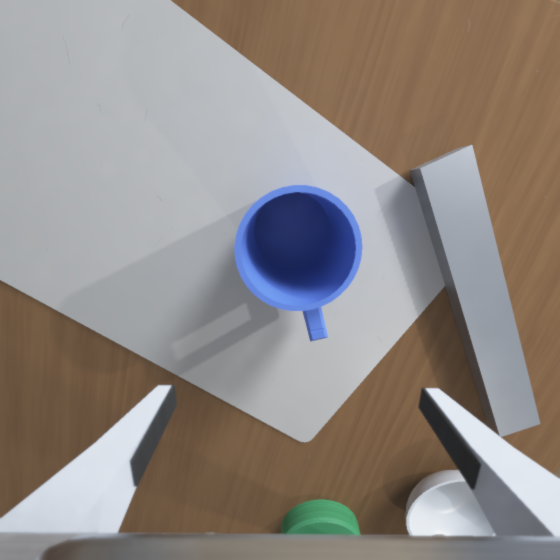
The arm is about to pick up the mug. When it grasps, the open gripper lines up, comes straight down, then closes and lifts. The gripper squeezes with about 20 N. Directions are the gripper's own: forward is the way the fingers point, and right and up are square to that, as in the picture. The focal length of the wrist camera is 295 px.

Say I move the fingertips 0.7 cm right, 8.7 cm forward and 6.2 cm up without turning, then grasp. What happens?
A finger catches its edge, and pushes it aside.

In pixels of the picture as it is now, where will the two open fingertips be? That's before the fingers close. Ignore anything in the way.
[231, 198] and [378, 200]

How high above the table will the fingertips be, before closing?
7.4 cm

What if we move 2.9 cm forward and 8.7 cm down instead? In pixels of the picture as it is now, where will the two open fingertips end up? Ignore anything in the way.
[209, 499] and [369, 501]

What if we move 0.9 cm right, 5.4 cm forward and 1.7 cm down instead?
[230, 354] and [385, 356]

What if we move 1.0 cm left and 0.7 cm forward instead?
[154, 381] and [382, 383]

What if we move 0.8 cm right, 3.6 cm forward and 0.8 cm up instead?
[219, 325] and [403, 327]

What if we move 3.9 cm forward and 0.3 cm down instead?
[204, 345] and [381, 347]

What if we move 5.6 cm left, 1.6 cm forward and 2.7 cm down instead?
[60, 422] and [259, 424]

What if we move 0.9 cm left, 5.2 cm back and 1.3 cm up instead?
[5, 541] and [524, 545]
